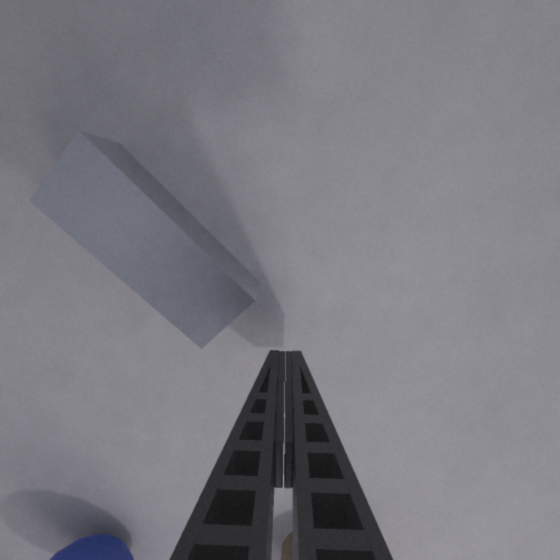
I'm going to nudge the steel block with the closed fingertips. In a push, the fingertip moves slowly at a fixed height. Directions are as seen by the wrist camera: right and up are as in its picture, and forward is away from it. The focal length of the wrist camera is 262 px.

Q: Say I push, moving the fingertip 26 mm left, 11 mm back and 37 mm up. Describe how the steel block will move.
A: It slides, and turns counterclockwise by about 10° (seen from above).
